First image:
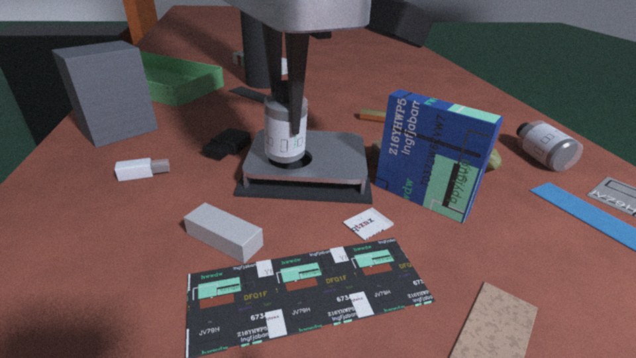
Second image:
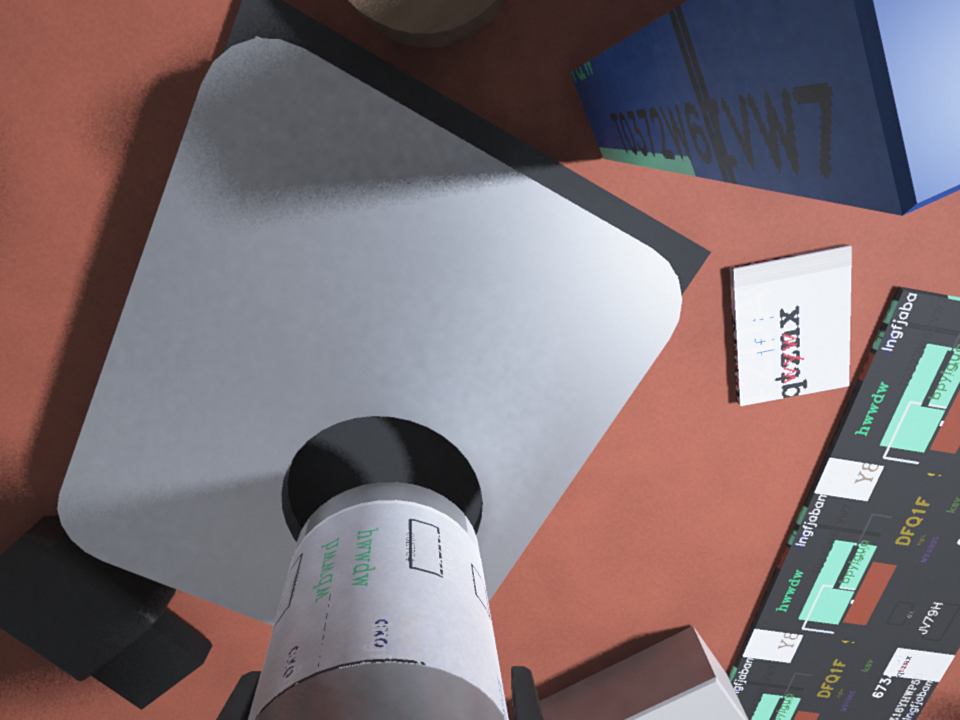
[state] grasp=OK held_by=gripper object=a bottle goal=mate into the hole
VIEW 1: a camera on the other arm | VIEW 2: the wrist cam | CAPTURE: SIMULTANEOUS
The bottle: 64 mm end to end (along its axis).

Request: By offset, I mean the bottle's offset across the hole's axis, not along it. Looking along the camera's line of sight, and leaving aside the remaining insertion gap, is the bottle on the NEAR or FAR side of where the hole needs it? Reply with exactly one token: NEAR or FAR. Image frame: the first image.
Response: NEAR
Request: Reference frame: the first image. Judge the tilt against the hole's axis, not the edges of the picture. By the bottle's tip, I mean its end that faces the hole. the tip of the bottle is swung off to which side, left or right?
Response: left
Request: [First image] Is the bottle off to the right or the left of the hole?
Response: It's off to the left.
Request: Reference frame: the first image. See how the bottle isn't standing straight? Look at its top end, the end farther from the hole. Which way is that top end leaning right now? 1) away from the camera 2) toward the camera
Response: 2
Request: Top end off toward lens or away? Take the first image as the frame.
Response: toward
